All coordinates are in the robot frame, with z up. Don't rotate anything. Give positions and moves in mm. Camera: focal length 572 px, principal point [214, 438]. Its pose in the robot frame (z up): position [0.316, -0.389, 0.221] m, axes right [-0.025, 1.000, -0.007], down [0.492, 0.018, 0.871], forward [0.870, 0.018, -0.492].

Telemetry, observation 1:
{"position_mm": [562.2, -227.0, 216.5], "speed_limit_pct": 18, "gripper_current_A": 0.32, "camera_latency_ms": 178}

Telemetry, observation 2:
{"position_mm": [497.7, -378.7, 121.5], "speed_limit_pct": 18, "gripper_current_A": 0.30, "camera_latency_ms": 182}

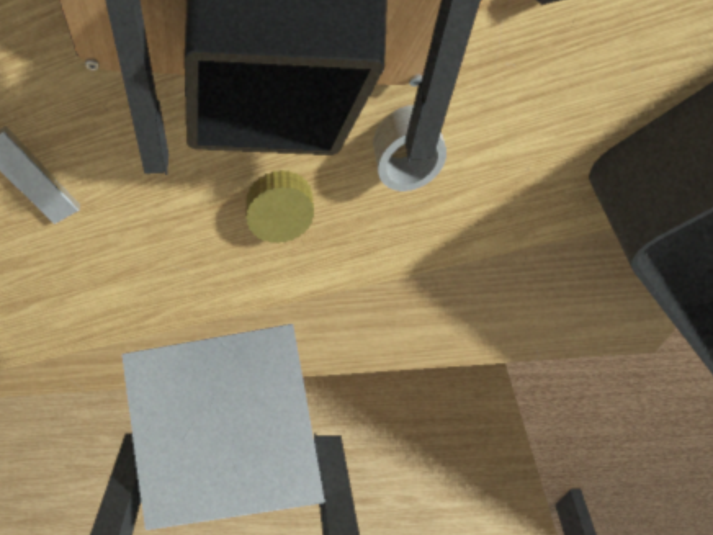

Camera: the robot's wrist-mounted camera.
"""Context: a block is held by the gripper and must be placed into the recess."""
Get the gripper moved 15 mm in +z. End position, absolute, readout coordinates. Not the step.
[497.7, -378.7, 136.5]
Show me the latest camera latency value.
182 ms
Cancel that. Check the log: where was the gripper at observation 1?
[562.2, -227.0, 216.5]
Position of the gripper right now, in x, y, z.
[497.7, -378.7, 121.5]
